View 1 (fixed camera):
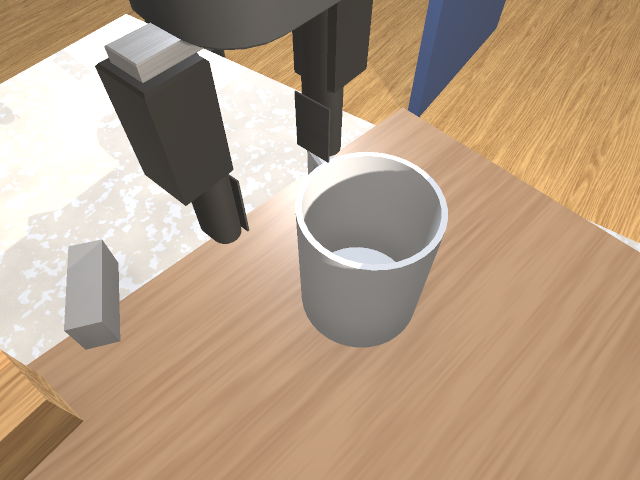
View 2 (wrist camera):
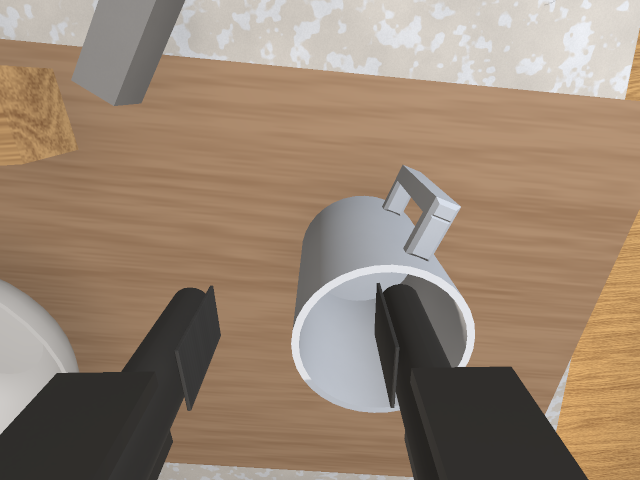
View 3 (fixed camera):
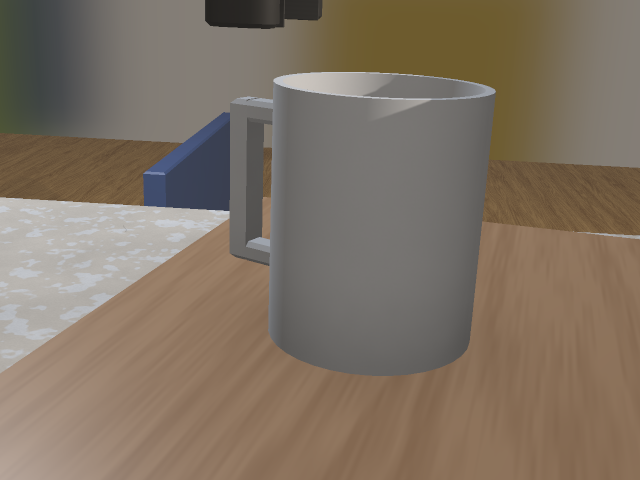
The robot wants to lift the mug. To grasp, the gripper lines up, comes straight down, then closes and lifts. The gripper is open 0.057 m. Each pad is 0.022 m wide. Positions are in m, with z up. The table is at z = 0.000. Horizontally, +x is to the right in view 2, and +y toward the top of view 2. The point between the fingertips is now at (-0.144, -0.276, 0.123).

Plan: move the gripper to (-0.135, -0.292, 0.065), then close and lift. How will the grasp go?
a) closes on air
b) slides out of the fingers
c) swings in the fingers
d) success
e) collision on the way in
d

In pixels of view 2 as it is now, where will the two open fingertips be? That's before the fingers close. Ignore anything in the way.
(266, 273) and (374, 272)

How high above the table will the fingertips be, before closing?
0.065 m

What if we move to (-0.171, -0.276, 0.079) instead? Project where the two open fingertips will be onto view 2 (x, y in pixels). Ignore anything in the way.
(184, 257) and (304, 255)

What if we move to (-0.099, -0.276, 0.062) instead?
(334, 243) and (444, 241)

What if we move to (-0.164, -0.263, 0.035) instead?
(219, 204) and (319, 202)
